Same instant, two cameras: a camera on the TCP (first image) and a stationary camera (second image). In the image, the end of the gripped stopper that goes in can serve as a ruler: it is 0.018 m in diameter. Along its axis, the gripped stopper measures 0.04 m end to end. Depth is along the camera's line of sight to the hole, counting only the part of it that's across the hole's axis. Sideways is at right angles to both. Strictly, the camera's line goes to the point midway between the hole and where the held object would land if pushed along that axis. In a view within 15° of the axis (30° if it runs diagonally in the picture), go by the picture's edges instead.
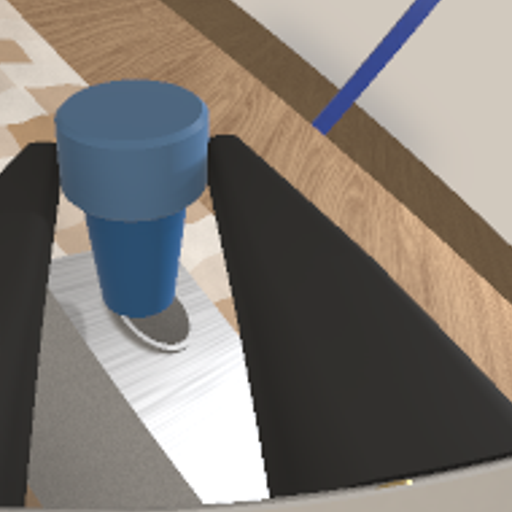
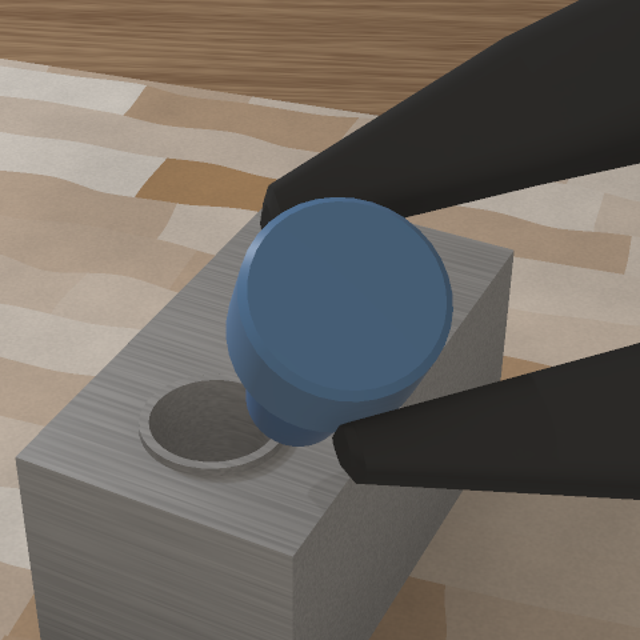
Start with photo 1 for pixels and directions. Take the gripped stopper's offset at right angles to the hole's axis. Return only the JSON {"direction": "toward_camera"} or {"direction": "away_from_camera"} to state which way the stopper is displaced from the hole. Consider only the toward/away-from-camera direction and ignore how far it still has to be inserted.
{"direction": "toward_camera"}
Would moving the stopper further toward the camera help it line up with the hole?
No
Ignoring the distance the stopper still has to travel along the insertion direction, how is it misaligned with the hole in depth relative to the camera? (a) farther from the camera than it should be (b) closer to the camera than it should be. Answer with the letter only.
b
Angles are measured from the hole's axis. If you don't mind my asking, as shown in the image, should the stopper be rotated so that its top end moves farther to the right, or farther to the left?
Its top end should move 32° farther to the right.
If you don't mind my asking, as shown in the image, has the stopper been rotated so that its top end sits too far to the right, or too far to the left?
Its top end sits 32° too far to the left.
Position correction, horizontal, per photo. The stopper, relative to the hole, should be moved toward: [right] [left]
Right
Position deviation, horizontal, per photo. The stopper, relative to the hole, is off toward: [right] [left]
Left
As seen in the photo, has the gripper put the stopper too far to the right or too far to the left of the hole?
It has put it too far to the left.
